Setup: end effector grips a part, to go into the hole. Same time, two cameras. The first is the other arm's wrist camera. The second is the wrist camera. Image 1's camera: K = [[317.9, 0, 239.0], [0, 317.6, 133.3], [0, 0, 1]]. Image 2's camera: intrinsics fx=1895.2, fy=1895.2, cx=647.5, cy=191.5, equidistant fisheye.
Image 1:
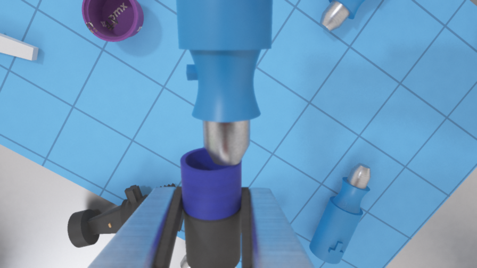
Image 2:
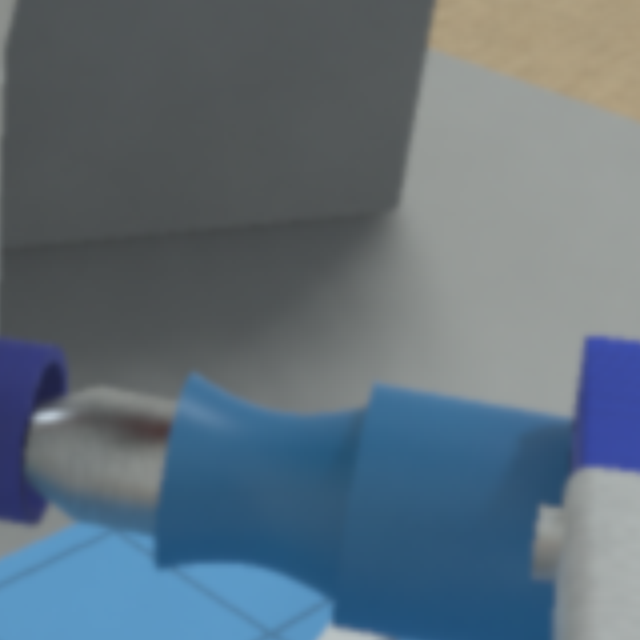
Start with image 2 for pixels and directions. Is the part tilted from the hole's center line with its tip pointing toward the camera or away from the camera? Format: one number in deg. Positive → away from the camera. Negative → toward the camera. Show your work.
If it were straight, the part would be seen about 76° from end-on
It's seen about 78° from end-on
Its back end leans 78 - 76 = 2° away from the camera, so its tip points toward the camera
=> -2

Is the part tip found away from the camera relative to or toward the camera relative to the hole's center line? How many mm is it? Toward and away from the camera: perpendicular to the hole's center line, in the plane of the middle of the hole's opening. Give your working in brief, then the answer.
Image 2: tip at [36, 443], hole at [45, 436]
Image 1: tip at [227, 160], hole at [211, 158]
Let g be the gap along the axis, d the offset away from image 2's camera, and s the offset downward in image 2
s ≈ 0.8 mm
In image 2 it looks -0.8 mm out along the axis: 0.97 g + 0.23 d = -0.8
In image 1 it looks 4.4 mm across the axis (right is positive): -0.81 d + 0.59 s = 4.4
Solving: g = 0.3 mm, d = -4.8 mm
=> Toward, 4.8 mm

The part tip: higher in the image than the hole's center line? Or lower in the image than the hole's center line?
Lower

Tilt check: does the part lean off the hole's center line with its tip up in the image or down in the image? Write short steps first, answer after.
Tip at [36, 443]
30 mm back along its center line: [349, 504]
If it were straight, that would be at [351, 488]
The difference has a component of 15.7 px down in the image
At about 10.81 px/mm, that's 15.7 / 10.81 = 1.5 mm
Its back end leans asin(1.5 / 30) = 3° that way, so its tip points up in the image
=> Up
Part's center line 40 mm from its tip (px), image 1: [224, 7]
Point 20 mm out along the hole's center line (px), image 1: [209, 89]
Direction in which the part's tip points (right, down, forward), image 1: [0.00, 0.96, 0.29]
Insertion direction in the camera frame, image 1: [-0.01, 0.94, 0.35]
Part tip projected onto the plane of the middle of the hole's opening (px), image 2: [32, 442]
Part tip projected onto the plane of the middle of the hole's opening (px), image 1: [227, 161]

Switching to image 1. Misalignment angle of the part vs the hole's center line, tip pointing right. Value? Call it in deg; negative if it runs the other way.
0

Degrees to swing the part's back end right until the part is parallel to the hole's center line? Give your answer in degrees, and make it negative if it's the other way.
0

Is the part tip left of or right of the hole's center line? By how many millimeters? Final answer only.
Right, 4.5 mm

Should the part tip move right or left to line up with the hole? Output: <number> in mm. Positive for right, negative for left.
-4.5
